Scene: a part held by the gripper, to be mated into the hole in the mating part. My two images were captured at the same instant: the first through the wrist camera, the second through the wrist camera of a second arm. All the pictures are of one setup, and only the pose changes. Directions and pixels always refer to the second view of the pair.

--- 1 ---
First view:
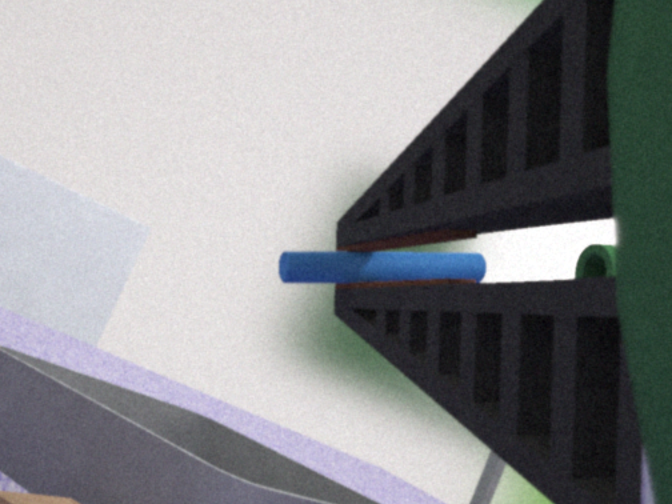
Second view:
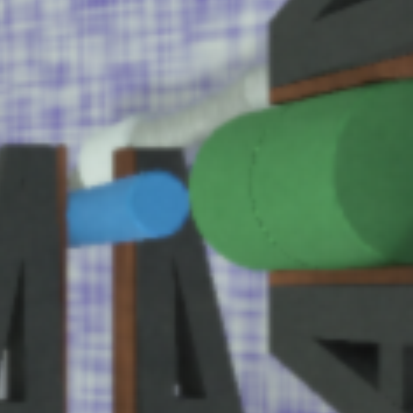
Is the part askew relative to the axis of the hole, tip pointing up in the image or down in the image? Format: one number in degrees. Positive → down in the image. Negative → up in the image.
-1
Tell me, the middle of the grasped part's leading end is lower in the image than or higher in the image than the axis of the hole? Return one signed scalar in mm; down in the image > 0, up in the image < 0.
0
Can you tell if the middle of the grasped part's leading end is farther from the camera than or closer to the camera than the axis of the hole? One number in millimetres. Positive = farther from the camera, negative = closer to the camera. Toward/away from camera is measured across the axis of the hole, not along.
0
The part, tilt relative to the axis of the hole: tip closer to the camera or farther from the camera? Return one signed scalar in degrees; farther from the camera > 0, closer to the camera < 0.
-2
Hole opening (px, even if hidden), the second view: (265, 191)
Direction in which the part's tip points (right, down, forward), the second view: [0.31, -0.01, -0.95]

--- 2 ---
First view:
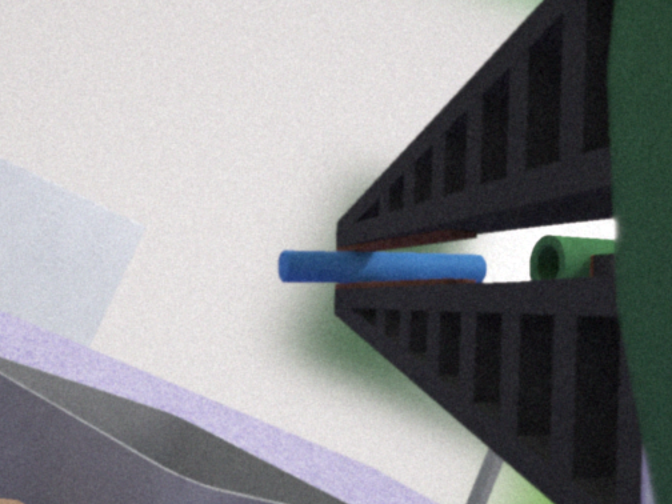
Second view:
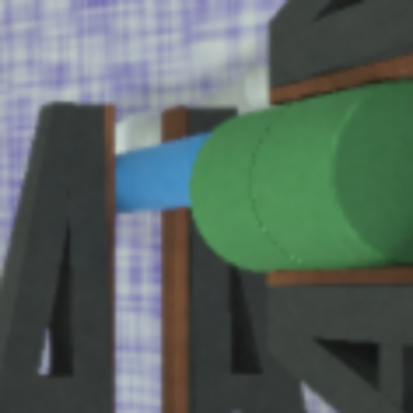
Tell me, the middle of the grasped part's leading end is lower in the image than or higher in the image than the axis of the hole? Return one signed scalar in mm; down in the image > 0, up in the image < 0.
-2
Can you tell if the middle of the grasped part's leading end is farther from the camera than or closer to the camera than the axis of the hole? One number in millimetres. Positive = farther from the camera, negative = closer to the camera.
2
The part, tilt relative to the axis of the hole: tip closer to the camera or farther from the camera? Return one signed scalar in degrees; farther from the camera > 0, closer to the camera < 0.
-2
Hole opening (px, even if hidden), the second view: (265, 191)
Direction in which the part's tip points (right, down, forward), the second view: [0.32, 0.00, -0.95]

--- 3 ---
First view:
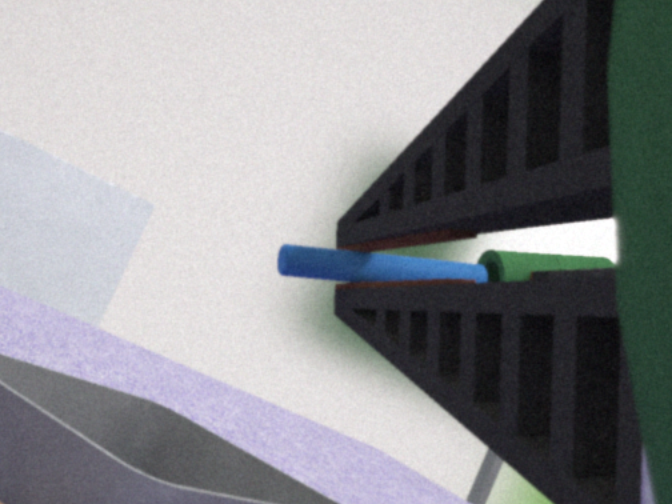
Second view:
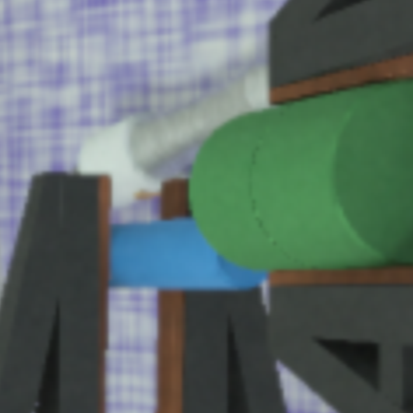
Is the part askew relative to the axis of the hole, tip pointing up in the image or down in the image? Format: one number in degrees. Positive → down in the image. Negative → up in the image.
0
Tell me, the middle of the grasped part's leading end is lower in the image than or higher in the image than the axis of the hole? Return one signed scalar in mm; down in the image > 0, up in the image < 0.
4
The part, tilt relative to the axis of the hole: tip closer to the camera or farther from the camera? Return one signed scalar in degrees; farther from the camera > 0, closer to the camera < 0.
3
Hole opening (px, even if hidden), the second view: (265, 191)
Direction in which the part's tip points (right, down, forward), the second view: [0.39, 0.00, -0.92]

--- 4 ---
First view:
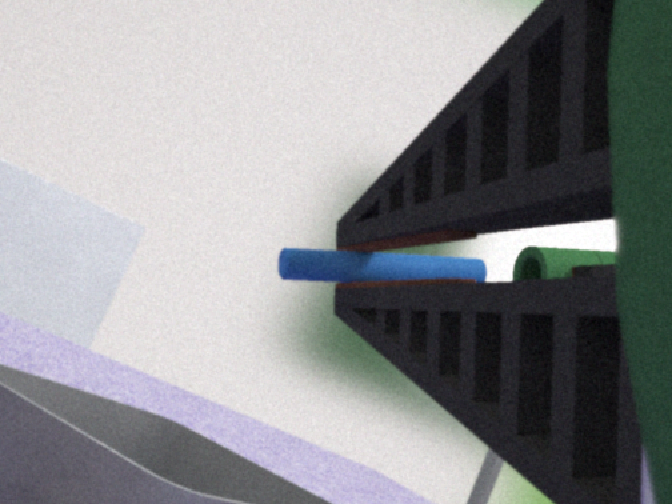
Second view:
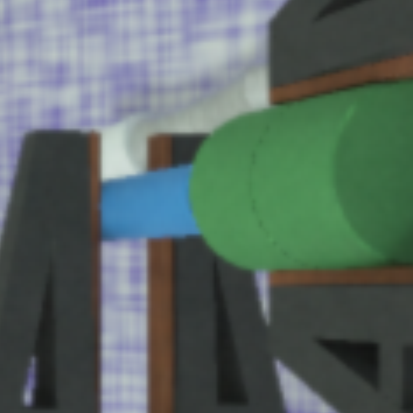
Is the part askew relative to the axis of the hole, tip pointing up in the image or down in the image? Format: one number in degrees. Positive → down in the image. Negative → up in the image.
0
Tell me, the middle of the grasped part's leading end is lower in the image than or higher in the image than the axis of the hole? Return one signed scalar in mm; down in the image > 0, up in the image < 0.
0
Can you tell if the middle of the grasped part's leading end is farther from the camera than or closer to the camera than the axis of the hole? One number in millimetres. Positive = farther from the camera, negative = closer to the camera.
0
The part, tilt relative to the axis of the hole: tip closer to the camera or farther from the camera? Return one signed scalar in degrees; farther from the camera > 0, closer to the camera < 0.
0
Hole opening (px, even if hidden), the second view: (265, 191)
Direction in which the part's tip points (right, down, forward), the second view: [0.35, 0.00, -0.94]
